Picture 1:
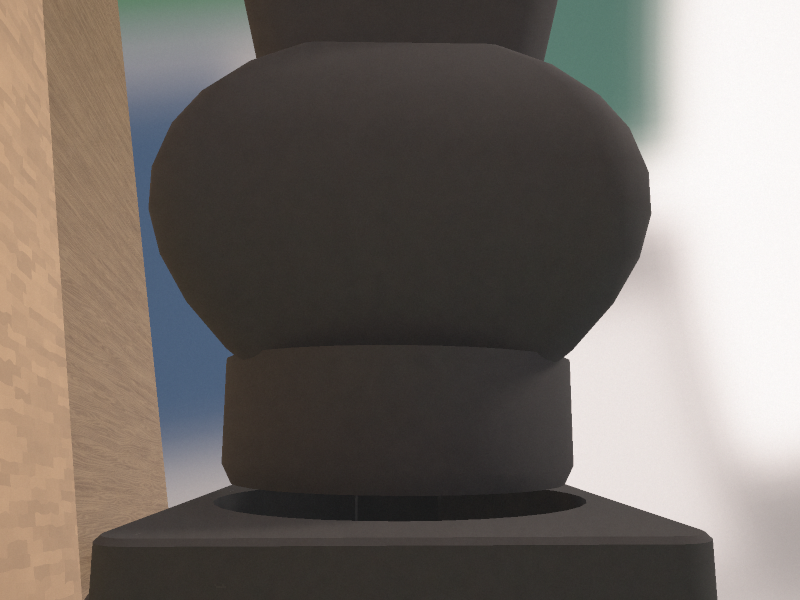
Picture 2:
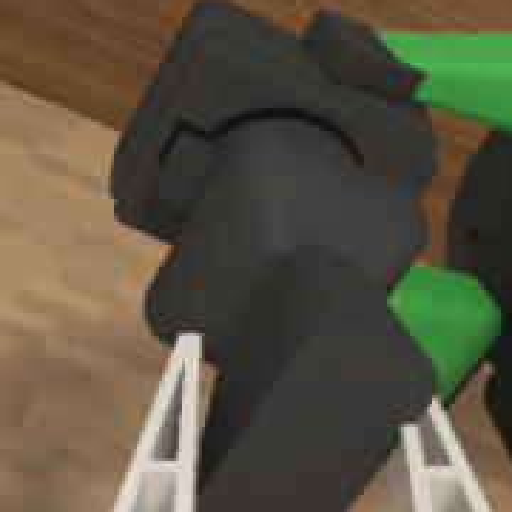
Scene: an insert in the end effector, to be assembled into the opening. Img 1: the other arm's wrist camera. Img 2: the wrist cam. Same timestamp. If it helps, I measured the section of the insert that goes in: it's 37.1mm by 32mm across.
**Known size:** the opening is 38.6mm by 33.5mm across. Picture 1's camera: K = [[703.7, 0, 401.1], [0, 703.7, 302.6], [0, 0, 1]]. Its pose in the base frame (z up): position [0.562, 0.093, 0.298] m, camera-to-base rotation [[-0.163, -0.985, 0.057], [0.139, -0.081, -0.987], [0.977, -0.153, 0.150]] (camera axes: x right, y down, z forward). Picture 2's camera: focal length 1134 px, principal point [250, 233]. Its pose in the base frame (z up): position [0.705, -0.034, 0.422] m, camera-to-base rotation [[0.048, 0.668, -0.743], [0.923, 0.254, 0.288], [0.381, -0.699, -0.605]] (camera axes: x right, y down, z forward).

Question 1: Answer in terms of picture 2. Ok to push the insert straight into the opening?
Yes. It's lined up and straight, so push it straight in.
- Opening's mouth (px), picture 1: [400, 497]
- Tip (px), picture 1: [397, 480]
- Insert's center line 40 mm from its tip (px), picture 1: [400, 79]
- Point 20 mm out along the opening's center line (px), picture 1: [399, 285]
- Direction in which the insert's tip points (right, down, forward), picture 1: [-0.01, 0.99, -0.17]
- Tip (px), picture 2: [275, 196]
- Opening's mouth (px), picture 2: [275, 191]
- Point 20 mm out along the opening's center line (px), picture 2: [281, 249]
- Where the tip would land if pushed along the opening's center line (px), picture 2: [274, 192]
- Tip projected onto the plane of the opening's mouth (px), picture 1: [397, 497]
